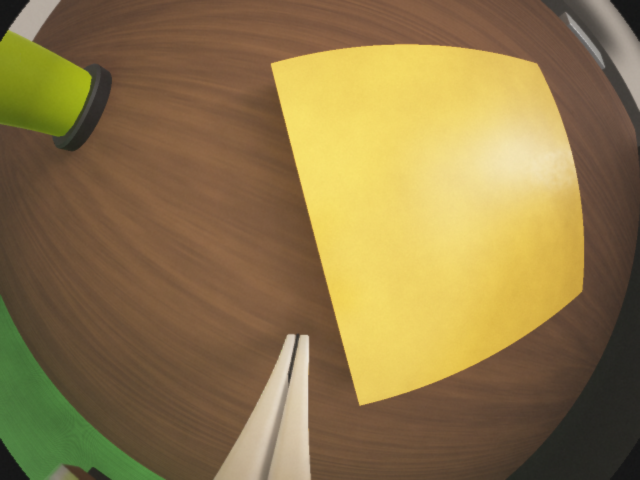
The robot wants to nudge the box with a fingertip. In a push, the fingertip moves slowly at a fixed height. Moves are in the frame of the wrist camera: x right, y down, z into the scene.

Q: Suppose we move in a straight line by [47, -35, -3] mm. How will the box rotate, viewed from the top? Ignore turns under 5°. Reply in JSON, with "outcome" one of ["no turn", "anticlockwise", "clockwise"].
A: {"outcome": "no turn"}

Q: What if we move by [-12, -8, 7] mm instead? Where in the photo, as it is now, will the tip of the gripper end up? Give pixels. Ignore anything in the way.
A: [279, 327]

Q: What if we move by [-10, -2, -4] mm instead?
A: [280, 342]

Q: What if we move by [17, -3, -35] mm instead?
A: [330, 372]
